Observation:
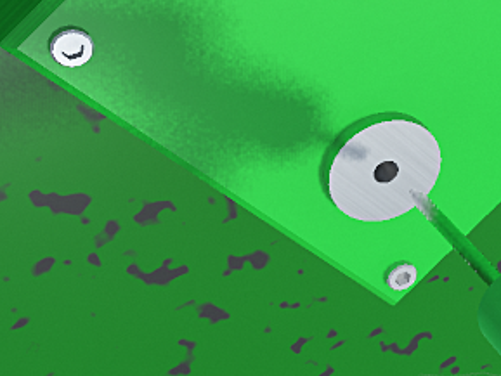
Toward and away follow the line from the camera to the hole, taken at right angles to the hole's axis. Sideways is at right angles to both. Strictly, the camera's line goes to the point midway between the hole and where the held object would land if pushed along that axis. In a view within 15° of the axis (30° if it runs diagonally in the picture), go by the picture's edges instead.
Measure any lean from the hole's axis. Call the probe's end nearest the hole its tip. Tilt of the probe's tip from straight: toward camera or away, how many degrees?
Away, 8.2°

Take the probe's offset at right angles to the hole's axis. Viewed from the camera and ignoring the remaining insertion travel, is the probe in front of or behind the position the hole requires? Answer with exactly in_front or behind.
in_front
